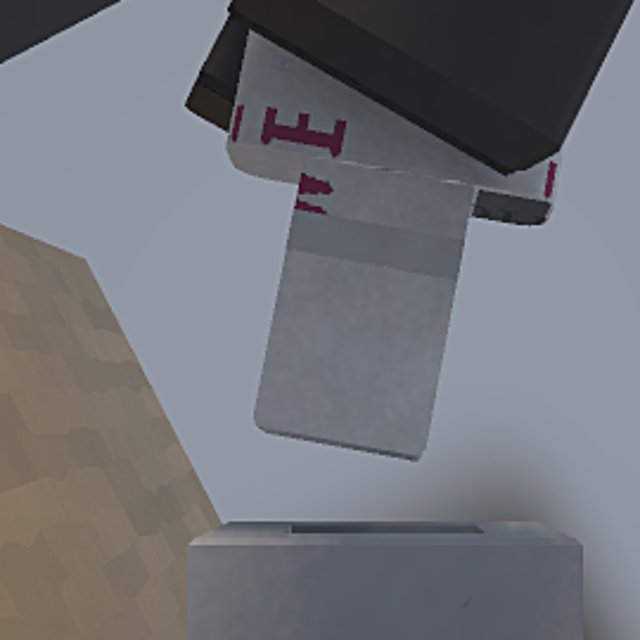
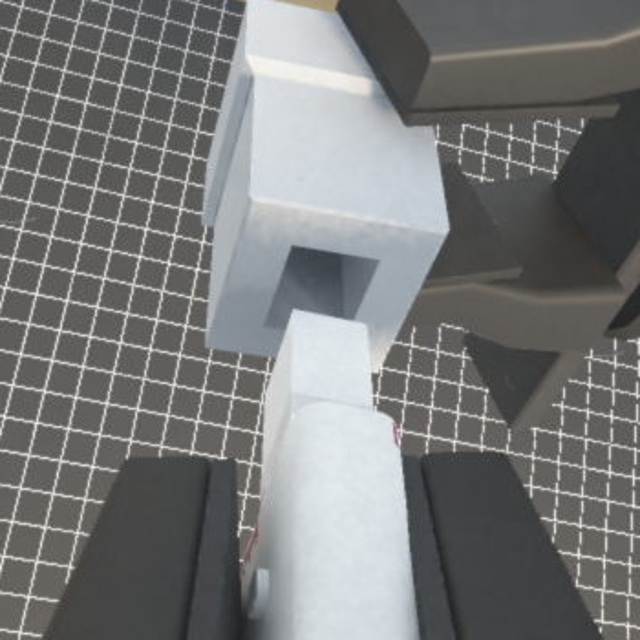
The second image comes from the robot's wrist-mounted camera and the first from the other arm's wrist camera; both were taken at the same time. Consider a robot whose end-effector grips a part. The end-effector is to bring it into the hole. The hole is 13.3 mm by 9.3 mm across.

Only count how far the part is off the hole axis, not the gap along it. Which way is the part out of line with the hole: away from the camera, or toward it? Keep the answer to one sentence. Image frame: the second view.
It is out of line away from the camera.
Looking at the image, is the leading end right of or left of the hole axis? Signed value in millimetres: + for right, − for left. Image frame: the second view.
-0.7
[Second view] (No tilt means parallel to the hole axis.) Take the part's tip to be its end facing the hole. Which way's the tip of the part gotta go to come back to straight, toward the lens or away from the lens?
Toward
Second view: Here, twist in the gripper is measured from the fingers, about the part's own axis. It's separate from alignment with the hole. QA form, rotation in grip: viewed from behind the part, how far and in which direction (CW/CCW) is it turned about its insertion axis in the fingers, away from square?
16° CW
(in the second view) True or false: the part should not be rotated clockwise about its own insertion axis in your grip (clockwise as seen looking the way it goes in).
True
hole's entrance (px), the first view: [384, 529]
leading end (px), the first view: [339, 444]
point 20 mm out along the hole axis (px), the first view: [384, 241]
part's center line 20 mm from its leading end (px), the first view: [392, 166]
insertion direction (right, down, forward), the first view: [0.00, 1.00, -0.03]
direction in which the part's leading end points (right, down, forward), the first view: [-0.19, 0.98, -0.09]
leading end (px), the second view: [314, 356]
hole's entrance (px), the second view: [319, 294]
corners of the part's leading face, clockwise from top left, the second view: [293, 309], [363, 323], [334, 401], [267, 388]
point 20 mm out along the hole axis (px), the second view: [323, 462]
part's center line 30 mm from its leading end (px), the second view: [318, 615]
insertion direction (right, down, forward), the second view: [-0.01, -0.69, 0.72]
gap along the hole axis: 5.9 mm
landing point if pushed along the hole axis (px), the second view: [313, 313]
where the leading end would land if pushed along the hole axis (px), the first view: [339, 529]
